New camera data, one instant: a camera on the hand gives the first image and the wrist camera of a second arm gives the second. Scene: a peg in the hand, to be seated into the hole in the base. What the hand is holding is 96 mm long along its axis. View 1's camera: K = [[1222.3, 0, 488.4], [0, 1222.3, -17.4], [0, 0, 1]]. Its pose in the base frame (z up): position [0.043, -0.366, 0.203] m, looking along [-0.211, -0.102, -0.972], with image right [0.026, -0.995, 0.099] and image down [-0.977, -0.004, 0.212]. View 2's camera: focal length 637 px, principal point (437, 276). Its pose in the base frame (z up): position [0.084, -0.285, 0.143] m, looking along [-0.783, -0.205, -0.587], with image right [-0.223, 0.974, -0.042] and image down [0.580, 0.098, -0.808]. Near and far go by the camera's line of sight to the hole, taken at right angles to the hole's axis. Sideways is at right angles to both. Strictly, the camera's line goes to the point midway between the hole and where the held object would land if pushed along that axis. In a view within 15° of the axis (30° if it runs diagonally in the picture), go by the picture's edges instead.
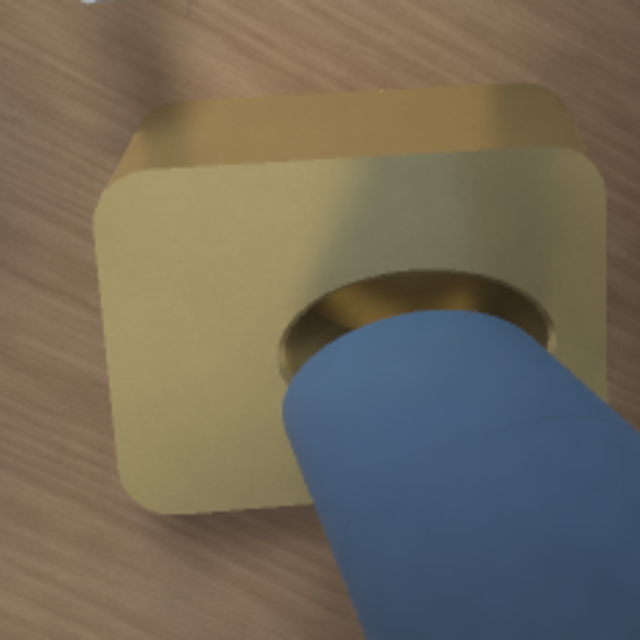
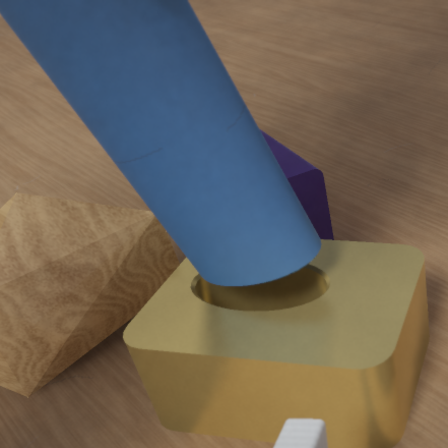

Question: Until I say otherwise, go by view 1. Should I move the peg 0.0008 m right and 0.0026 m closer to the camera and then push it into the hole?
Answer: No. Tilt the peg's rear end 13° left and 10° farther from the camera, pivoting on its tip. Then make that move, and slide it straight in.
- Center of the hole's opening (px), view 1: (418, 348)
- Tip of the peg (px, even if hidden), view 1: (416, 388)
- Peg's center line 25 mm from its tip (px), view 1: (464, 454)
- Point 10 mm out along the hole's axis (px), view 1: (421, 383)
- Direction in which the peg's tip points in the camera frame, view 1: [-0.30, -0.02, 0.95]
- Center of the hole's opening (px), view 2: (260, 282)
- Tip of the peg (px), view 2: (261, 259)
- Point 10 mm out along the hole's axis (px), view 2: (253, 254)
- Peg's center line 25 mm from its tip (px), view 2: (217, 192)
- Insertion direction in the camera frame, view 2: [0.04, 0.81, 0.59]
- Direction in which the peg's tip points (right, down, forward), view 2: [0.28, 0.69, 0.67]
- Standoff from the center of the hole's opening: 0.0068 m
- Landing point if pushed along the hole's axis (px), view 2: (265, 277)
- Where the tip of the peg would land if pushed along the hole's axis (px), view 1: (414, 365)

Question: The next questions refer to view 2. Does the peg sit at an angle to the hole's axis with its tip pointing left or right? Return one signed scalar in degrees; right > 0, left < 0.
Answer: +16

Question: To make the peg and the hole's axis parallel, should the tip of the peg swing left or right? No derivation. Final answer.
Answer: Left
